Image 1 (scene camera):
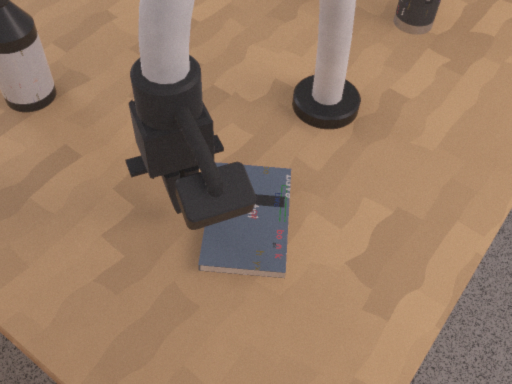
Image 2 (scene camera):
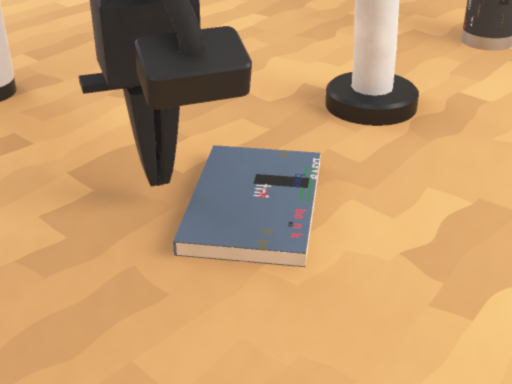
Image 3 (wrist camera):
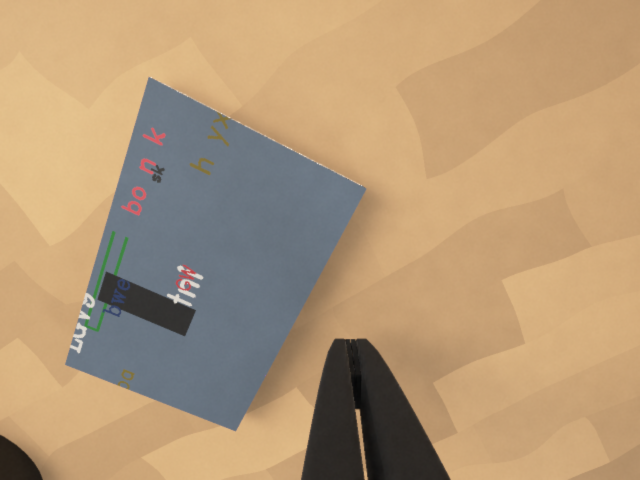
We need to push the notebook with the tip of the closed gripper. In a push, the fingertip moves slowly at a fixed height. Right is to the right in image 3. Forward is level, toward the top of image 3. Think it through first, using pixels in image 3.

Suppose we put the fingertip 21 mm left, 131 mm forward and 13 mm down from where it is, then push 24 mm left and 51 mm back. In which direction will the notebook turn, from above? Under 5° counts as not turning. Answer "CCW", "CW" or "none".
Center of mass: (205, 280)
Path: (302, 29) to (246, 171)
Looking along the push, its line passes 1 mm right of the center of mass.
That leaves almost no lever to turn it.
Answer: none
